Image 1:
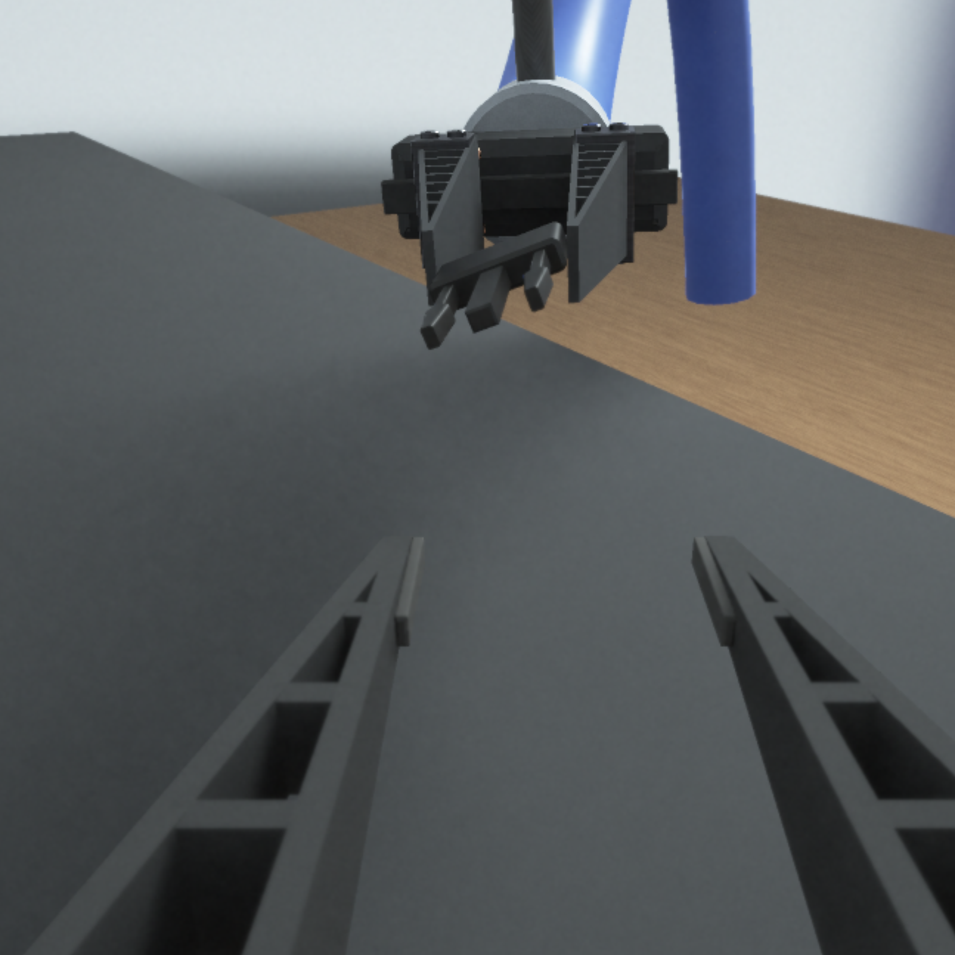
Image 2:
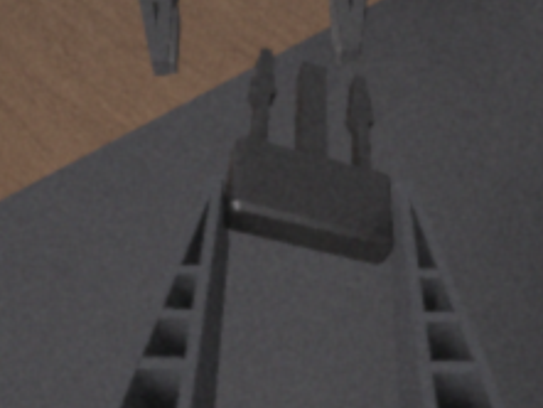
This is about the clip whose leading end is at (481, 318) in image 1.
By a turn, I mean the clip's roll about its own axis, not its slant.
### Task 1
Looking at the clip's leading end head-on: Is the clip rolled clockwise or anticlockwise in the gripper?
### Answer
anticlockwise
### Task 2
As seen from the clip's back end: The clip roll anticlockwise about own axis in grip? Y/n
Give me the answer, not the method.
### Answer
no
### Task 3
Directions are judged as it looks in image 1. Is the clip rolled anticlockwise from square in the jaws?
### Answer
yes
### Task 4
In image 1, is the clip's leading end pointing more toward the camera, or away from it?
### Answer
toward
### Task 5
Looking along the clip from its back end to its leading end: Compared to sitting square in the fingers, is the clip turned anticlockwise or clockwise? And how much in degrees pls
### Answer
19° clockwise
